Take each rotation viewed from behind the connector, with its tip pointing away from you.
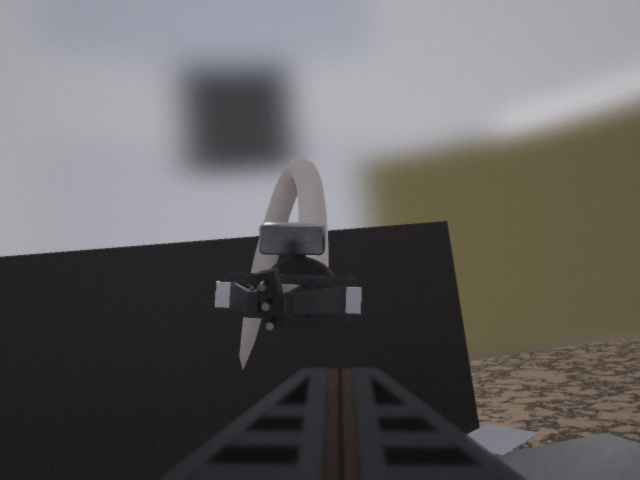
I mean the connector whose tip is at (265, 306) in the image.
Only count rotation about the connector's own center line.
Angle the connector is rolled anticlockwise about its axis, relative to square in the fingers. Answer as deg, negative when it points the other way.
-13
